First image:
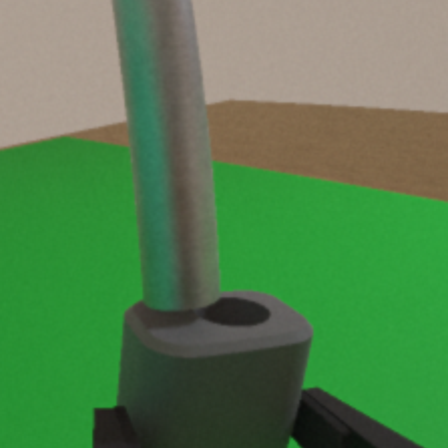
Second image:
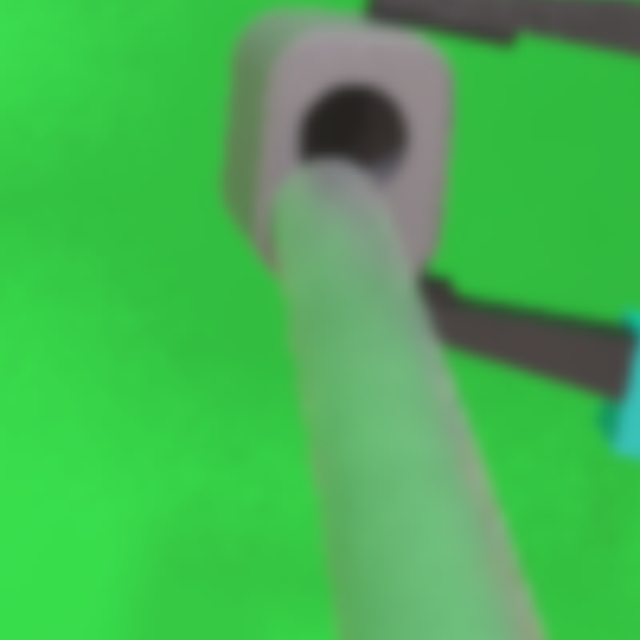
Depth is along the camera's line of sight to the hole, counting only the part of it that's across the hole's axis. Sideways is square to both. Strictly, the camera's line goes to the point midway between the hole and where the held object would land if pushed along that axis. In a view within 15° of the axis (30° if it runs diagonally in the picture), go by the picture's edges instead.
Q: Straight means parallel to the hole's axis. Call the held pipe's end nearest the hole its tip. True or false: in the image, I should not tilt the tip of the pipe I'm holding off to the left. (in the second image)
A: False
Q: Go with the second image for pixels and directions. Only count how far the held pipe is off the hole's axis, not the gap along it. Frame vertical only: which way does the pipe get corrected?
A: Toward the top
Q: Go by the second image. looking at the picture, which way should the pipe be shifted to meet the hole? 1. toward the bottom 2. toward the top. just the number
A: 2
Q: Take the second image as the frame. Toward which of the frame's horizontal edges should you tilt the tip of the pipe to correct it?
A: Toward the bottom edge
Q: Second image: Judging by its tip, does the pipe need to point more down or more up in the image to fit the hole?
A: down
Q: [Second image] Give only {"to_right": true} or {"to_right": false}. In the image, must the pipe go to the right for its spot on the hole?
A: {"to_right": true}
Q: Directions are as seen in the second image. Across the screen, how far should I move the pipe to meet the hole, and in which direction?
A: 3 mm to the right
